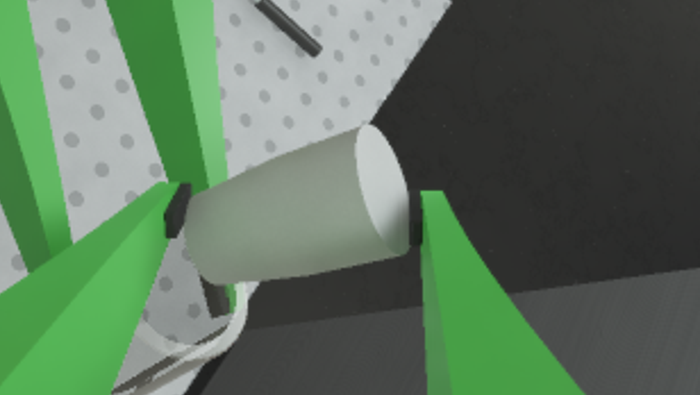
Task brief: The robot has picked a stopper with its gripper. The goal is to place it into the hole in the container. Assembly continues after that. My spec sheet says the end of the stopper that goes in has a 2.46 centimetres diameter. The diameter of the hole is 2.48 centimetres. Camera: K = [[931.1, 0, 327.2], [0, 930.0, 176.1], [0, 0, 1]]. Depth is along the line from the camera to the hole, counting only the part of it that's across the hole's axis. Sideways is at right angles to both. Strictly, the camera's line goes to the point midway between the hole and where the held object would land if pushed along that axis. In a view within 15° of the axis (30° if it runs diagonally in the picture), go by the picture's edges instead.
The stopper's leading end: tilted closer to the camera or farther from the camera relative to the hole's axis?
closer
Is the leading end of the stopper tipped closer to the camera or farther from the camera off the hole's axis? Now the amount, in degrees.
closer, 21.0°
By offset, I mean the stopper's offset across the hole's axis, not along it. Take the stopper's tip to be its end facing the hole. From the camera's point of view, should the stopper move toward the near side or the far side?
Toward the near side.
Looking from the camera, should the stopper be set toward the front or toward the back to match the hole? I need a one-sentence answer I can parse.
It should be set toward the front.
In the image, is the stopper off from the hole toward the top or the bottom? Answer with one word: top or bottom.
top
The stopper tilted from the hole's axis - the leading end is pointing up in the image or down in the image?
up
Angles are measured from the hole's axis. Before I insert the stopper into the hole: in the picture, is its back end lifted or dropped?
Dropped
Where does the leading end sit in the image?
(210, 239)
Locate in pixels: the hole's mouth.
(185, 287)
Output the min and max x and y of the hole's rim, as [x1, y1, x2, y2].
[130, 232, 236, 344]
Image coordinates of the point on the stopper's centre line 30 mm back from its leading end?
(339, 202)
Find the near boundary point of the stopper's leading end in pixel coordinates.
(190, 258)
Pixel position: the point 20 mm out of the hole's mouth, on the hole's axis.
(234, 253)
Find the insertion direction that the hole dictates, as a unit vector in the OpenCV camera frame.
[-0.58, 0.42, 0.70]
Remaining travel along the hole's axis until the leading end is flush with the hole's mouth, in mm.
8 mm
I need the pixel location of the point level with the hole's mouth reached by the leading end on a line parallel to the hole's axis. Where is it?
(190, 253)
